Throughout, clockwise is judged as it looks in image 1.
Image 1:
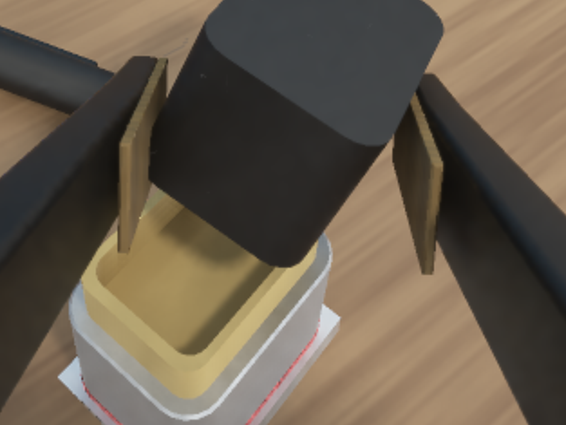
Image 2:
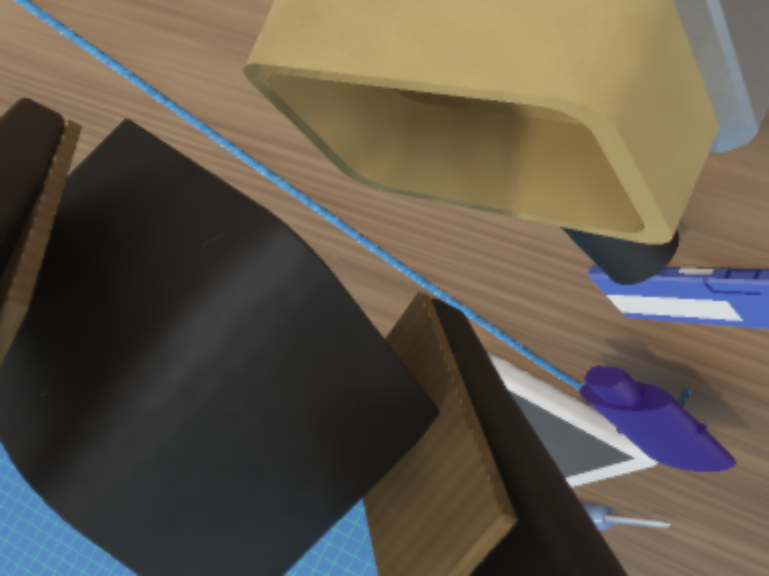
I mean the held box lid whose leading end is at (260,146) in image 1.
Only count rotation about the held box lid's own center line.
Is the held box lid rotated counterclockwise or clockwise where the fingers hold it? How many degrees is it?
clockwise, 22 deg
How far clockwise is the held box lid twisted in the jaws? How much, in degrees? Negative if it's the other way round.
22
